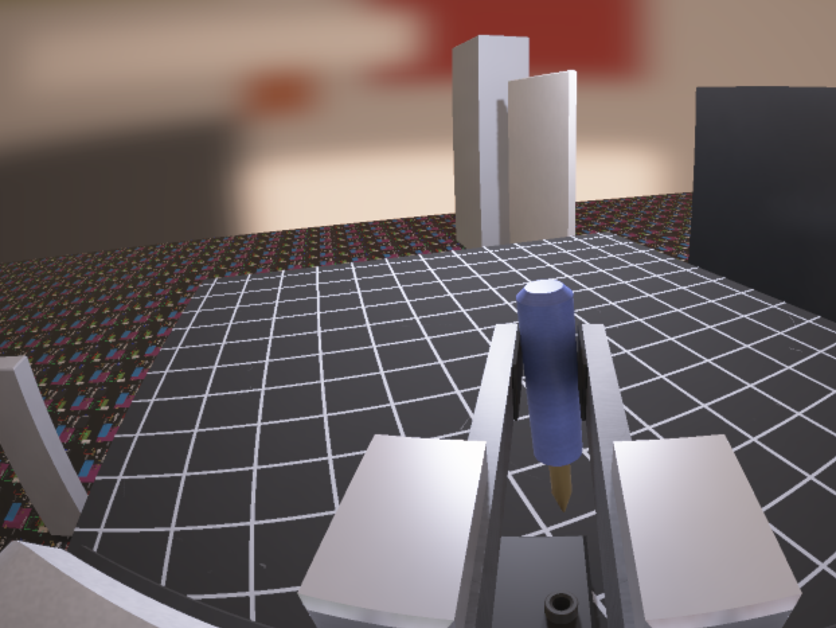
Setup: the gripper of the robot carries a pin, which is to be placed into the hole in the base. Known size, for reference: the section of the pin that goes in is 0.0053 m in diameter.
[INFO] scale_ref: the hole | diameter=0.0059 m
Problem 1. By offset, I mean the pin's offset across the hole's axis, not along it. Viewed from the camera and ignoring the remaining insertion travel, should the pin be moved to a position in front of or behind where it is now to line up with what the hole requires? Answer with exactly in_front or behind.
in_front

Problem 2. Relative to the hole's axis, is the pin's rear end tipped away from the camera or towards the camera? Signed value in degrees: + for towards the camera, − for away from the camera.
0.8

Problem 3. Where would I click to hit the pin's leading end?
(563, 511)

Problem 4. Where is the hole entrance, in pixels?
(561, 602)

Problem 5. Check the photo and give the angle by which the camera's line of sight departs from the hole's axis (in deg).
33.1 degrees

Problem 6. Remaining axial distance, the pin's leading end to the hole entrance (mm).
44.3 mm

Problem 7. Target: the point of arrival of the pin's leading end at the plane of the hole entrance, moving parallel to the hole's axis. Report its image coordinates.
(561, 598)

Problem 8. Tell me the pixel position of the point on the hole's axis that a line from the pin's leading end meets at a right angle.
(563, 515)
